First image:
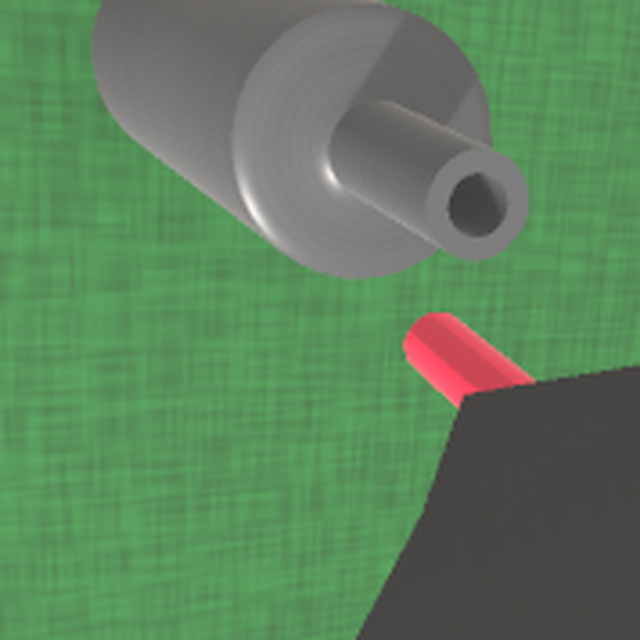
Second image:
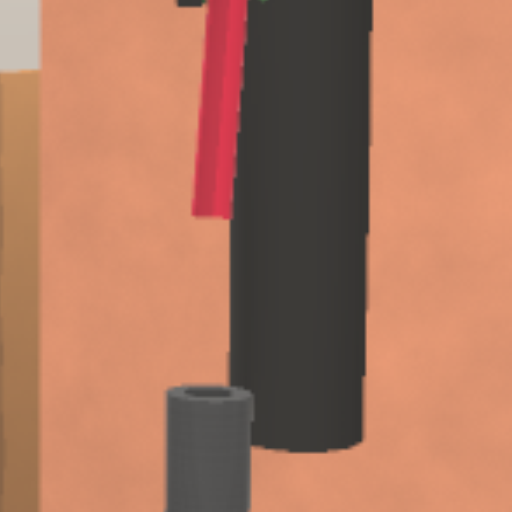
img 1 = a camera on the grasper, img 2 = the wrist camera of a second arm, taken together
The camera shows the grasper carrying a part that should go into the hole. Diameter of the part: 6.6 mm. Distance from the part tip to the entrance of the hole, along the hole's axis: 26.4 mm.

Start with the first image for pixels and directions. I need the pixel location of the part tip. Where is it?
(436, 343)

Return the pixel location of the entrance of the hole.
(478, 205)

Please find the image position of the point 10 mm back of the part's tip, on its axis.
(470, 373)

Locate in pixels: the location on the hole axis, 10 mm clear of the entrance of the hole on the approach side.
(516, 226)

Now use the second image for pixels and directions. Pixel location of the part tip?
(210, 217)

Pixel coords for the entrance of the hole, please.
(208, 392)

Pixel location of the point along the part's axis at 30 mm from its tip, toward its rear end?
(224, 39)

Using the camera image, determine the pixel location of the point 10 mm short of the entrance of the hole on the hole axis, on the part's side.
(209, 330)

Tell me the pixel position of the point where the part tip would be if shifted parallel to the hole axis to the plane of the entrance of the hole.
(208, 371)

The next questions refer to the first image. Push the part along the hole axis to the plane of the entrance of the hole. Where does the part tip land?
(340, 273)

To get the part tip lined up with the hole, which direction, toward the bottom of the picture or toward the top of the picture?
up

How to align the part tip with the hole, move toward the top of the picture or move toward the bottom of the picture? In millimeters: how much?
up, 5.2 mm

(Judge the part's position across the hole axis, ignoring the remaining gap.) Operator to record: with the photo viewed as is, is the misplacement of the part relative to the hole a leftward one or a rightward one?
Leftward

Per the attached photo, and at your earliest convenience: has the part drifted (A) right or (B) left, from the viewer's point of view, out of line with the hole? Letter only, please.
B

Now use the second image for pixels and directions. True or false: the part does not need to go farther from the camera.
True

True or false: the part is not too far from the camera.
False
